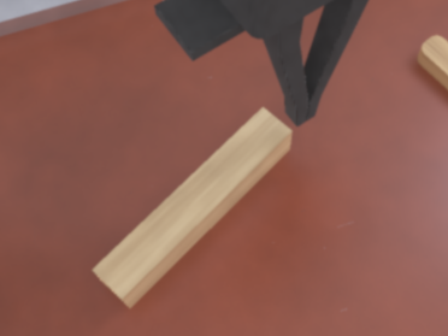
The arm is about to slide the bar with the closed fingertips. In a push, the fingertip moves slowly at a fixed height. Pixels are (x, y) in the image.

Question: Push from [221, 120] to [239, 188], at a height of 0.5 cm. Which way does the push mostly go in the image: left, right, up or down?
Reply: down

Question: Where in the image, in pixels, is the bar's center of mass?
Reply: [198, 204]

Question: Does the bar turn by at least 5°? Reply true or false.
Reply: true
